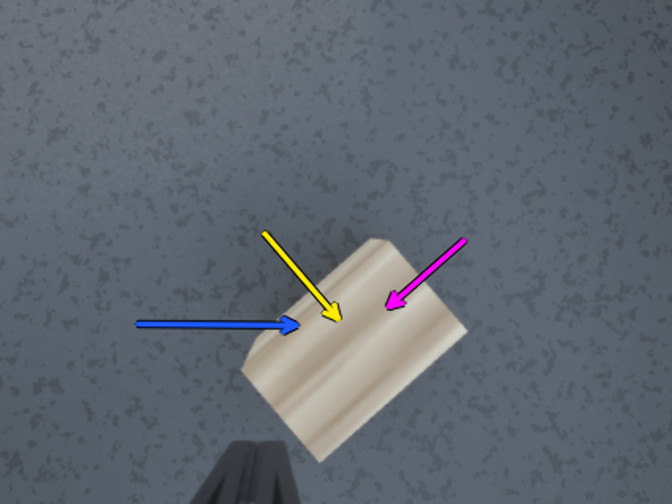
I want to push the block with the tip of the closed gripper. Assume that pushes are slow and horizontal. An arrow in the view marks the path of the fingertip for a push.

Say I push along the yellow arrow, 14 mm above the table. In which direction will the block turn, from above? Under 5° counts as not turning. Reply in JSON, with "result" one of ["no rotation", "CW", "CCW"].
{"result": "no rotation"}
